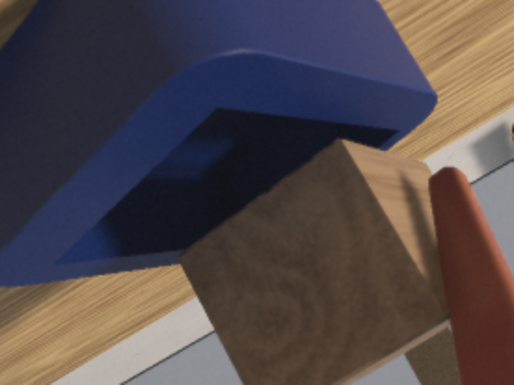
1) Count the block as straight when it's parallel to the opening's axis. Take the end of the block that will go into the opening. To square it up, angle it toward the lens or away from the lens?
Away from the lens

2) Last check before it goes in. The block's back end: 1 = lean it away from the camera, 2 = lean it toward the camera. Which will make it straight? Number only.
2

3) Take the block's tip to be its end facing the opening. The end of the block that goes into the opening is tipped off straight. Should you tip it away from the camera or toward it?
away

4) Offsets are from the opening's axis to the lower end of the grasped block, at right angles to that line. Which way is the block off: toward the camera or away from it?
Away from the camera, 13.5 mm.

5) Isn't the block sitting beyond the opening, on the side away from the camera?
Yes

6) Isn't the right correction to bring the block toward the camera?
Yes

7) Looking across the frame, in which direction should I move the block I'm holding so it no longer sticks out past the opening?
To the left.
